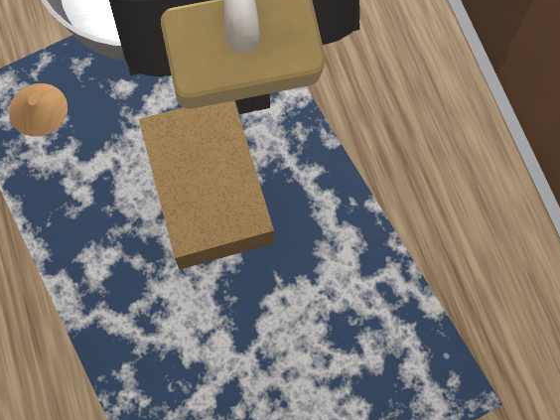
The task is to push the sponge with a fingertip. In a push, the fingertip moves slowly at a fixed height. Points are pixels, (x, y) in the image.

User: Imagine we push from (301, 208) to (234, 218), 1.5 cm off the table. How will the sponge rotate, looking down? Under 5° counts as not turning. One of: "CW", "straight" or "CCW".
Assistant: CW
